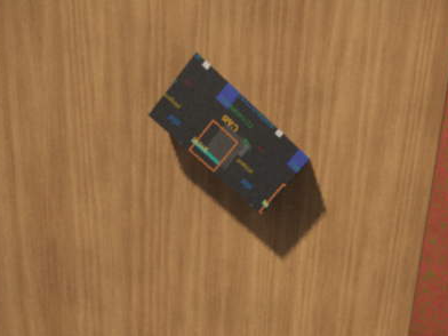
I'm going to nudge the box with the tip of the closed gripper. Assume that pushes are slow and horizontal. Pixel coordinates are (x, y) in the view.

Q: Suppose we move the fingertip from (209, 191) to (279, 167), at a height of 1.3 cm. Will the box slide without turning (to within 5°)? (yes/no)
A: no
